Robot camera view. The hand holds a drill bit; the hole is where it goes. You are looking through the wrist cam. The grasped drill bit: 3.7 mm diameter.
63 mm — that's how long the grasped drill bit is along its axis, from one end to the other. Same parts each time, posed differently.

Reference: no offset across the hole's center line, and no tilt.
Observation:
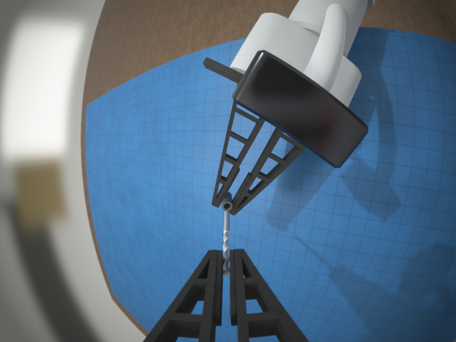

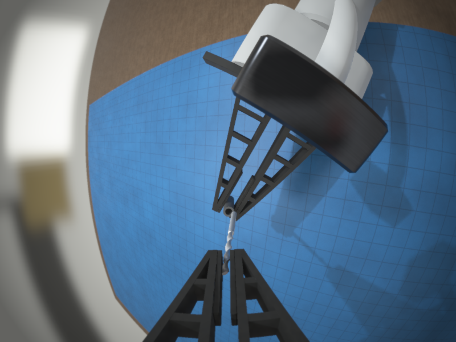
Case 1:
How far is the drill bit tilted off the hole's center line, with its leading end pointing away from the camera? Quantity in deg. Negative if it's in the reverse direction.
0
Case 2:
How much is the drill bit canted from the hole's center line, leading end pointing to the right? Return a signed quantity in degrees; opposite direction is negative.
+4
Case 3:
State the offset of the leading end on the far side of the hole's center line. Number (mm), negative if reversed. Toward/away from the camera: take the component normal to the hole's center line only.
+1
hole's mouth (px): x=228, y=211

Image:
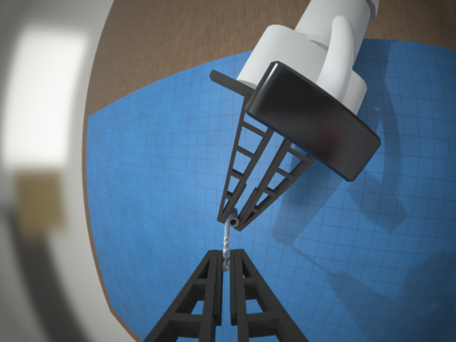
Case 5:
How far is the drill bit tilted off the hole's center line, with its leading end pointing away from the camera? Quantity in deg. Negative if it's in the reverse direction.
+6
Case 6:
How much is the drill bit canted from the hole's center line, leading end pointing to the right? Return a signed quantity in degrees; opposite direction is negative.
0
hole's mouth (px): x=233, y=222

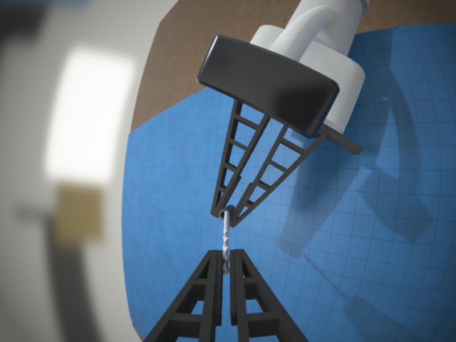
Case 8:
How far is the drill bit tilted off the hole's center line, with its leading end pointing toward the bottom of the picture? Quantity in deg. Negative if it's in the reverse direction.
-13
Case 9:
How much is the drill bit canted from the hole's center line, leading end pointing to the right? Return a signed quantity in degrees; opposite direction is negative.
-13
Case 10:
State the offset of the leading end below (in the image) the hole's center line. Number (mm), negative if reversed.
-2
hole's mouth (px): x=223, y=215
